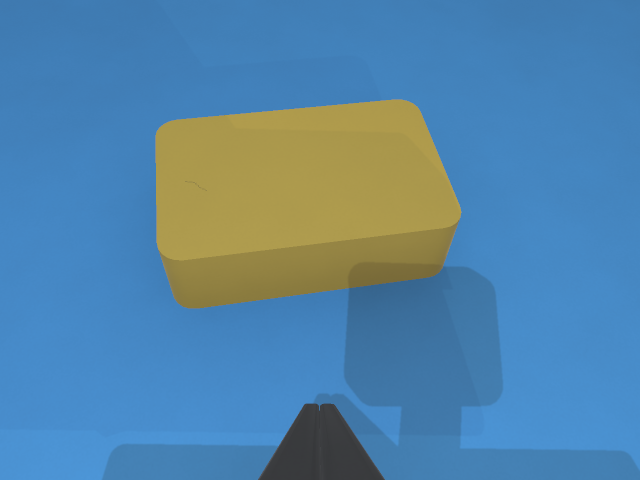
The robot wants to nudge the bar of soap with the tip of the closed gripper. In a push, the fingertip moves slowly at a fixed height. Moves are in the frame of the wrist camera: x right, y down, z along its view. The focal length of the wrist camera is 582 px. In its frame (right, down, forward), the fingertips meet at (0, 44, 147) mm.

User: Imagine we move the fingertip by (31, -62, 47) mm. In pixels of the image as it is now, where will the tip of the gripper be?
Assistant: (412, 187)

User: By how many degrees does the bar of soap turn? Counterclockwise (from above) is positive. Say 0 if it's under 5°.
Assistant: 26

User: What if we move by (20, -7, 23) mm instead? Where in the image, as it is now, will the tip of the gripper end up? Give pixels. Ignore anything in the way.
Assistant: (388, 366)

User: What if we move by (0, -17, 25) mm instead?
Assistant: (319, 330)
